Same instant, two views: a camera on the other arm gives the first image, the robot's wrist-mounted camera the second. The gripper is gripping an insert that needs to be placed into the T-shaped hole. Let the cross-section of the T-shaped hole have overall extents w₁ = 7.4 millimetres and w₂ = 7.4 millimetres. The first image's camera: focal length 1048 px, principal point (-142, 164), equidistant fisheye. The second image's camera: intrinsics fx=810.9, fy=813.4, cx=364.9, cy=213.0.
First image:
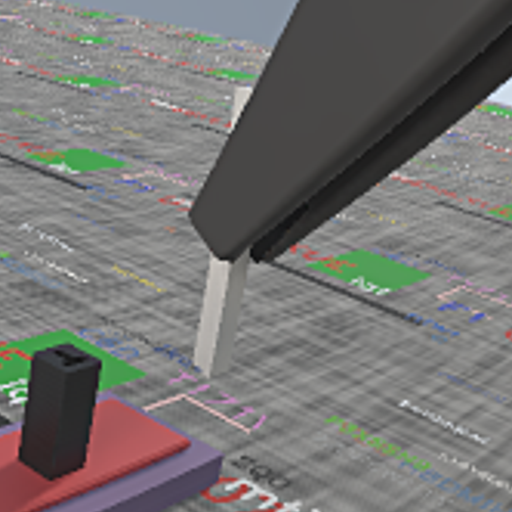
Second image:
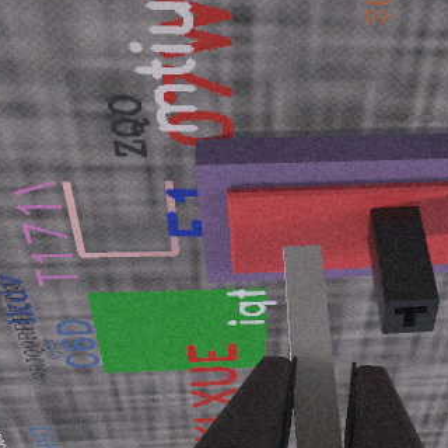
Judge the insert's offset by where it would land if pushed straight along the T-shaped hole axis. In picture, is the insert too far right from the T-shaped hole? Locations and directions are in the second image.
No

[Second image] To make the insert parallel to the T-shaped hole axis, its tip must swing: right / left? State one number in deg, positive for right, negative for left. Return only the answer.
0.3

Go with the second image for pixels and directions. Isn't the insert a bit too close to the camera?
Yes

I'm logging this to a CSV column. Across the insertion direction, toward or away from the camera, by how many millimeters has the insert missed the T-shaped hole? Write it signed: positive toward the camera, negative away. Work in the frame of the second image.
25.2
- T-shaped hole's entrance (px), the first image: (67, 357)
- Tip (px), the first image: (207, 368)
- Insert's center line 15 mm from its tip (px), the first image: (218, 307)
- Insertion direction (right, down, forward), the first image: [-0.06, 0.96, 0.26]
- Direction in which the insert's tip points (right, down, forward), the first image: [-0.06, 0.96, 0.26]
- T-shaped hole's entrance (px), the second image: (410, 316)
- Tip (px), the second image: (301, 257)
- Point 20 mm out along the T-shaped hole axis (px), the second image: (425, 397)
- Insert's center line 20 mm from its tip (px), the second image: (308, 342)
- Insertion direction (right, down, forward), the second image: [-0.11, -0.72, 0.68]
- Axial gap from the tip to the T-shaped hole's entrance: 0.2 mm
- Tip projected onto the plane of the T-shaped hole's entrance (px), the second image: (301, 256)
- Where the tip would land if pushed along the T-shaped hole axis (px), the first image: (207, 369)

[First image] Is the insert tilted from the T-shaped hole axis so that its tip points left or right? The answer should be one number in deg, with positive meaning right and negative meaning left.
0.2

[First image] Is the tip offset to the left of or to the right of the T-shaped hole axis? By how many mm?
Right, 32.0 mm
